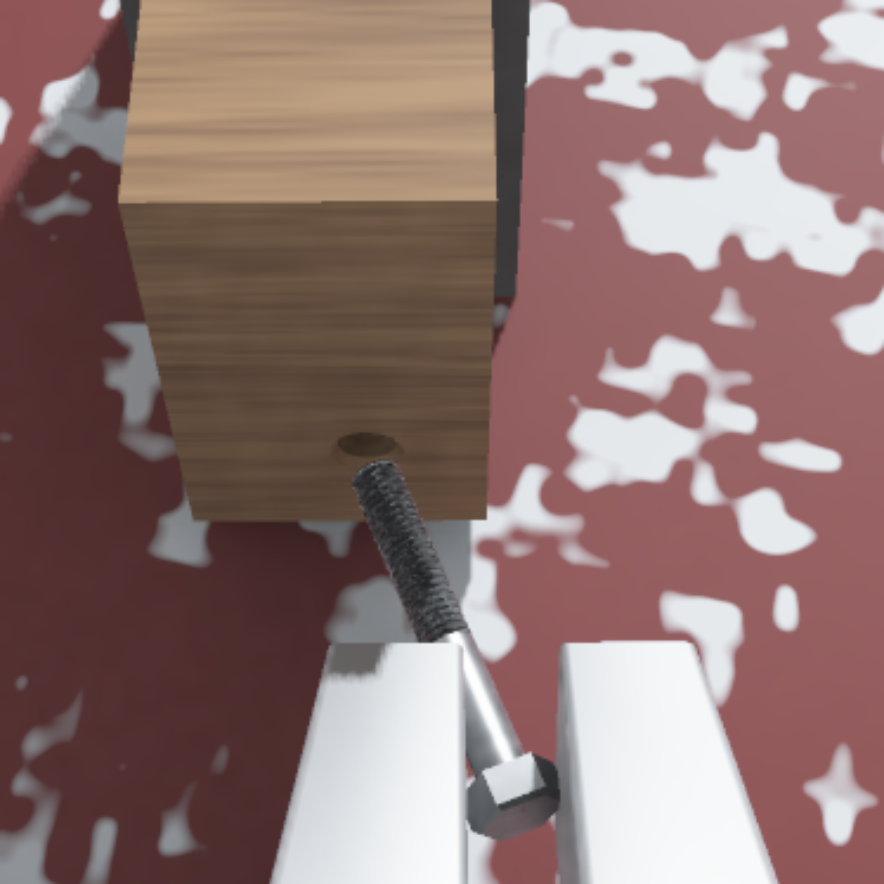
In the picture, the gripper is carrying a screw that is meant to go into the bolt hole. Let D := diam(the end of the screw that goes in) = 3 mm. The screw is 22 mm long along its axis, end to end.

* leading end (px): (374, 474)
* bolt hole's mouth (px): (366, 451)
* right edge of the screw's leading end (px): (398, 466)
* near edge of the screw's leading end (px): (374, 460)
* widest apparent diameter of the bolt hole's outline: 58 px
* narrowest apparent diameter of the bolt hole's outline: 28 px
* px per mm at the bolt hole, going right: 16.8
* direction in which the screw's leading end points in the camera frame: [-0.35, -0.71, 0.61]
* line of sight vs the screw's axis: 60 degrees
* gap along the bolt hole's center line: 0.002 m
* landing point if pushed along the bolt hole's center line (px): (374, 443)
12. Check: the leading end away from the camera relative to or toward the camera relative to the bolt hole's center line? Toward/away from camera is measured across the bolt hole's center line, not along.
toward
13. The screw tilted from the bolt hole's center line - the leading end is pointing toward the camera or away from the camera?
away
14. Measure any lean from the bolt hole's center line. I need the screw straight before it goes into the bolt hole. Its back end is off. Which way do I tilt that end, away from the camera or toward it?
Away from the camera.
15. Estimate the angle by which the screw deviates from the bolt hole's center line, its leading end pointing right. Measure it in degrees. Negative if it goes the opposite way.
-21
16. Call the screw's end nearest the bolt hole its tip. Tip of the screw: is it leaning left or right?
Left.
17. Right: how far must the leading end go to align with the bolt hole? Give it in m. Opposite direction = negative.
0.000
